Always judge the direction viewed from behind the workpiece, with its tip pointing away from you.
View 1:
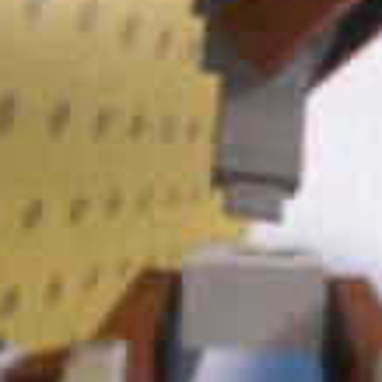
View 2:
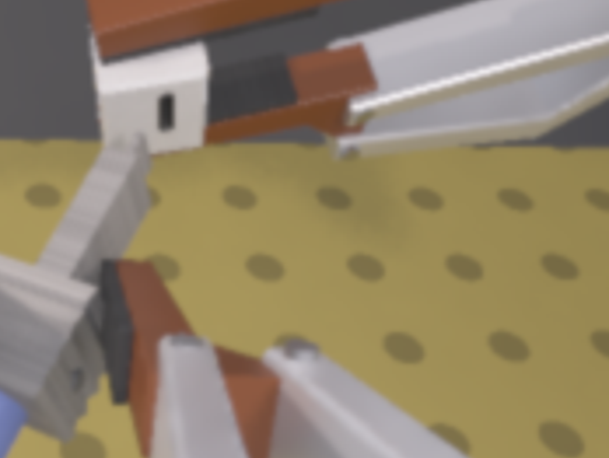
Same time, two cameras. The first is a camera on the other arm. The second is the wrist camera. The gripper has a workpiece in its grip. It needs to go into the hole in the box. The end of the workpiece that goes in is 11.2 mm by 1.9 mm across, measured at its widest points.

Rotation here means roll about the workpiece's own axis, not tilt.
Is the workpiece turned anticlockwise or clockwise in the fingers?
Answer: Anticlockwise
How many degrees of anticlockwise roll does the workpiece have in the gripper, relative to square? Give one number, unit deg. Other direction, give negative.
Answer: 19
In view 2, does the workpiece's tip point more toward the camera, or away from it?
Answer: Away
